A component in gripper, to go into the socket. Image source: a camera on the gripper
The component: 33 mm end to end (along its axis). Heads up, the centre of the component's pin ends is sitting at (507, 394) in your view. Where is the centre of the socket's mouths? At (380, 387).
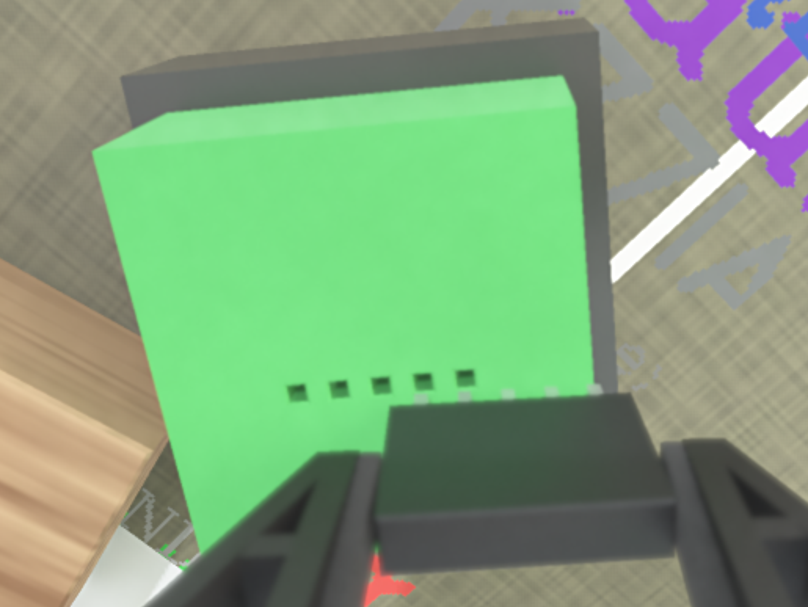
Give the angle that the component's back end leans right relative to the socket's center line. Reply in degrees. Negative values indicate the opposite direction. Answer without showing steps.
3

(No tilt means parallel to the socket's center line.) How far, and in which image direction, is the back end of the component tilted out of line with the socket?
3° to the right

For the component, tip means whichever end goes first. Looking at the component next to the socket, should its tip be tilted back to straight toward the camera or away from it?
Its tip should be tilted back toward the camera.

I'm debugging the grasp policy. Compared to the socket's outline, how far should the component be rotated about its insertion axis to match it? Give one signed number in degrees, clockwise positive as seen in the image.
-3°

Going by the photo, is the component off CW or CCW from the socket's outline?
It's off 3° CW.
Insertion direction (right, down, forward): [-0.02, -0.43, 0.90]
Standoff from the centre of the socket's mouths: 2 mm
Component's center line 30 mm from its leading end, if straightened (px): (508, 528)
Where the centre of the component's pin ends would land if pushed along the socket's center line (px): (507, 387)
